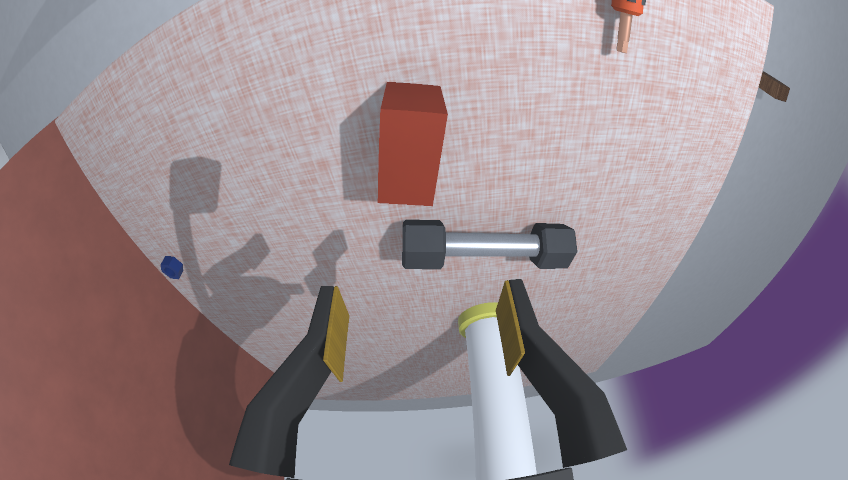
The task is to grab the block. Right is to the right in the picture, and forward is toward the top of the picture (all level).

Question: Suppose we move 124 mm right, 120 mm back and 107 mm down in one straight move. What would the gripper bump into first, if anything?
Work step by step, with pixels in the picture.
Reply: Path of the gripper's tip: [422, 300] to [543, 269]
Height above the table: 164 mm to 56 mm
Nothing is in the way.
Answer: Nothing

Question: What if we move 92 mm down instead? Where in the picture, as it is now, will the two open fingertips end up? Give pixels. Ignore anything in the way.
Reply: [364, 179] and [470, 176]

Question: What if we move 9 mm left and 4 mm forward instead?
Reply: [322, 295] and [481, 291]

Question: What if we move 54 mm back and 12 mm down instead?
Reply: [364, 333] and [478, 329]

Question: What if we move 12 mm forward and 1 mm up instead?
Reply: [338, 287] and [505, 281]

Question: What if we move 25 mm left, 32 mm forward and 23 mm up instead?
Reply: [247, 304] and [452, 303]

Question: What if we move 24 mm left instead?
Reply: [294, 301] and [446, 299]

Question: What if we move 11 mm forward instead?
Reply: [340, 287] and [505, 281]
